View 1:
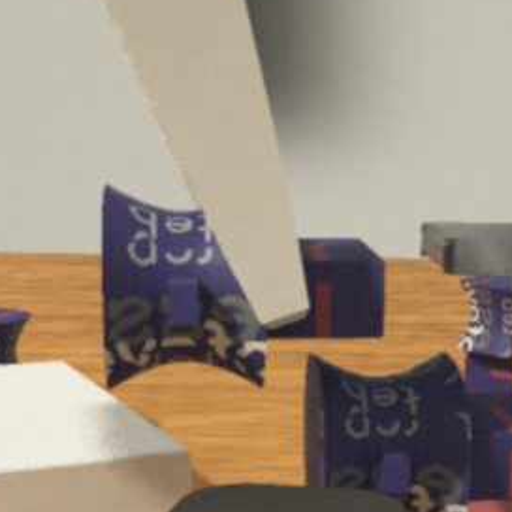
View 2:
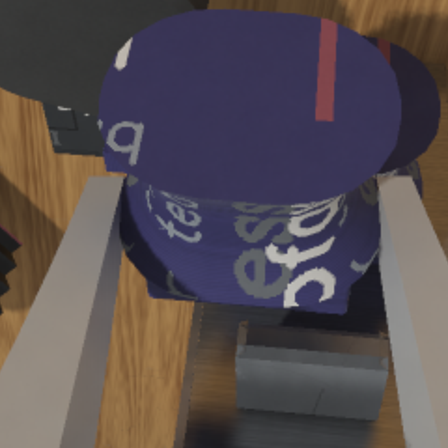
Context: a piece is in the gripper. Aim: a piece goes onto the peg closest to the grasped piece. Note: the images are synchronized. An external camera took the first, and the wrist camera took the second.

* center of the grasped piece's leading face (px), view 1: [371, 285]
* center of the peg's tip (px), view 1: [431, 247]
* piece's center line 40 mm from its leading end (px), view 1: [120, 285]
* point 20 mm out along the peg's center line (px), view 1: [314, 247]
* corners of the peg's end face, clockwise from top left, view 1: [420, 223], [445, 239], [444, 274], [419, 255]
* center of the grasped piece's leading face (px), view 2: [250, 271]
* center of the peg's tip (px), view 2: [313, 341]
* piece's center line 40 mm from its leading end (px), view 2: [250, 108]
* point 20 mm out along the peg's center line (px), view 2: [319, 277]
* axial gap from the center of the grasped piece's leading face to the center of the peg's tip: 11.7 mm
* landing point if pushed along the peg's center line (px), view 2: [250, 308]
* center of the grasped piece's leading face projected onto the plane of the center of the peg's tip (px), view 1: [442, 285]
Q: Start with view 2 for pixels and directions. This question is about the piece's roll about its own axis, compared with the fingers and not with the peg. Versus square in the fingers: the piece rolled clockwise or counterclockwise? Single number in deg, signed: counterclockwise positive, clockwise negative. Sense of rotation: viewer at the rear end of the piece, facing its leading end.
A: -5
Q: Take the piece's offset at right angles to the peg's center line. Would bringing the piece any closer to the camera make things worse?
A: No
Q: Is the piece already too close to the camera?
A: No
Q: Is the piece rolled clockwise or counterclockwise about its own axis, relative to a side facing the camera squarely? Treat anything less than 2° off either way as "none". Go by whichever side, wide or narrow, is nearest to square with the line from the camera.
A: clockwise
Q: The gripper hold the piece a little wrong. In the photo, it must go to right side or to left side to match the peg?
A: Right side
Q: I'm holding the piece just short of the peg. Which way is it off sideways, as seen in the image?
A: Left.
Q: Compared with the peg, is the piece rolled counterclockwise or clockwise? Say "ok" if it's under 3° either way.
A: ok
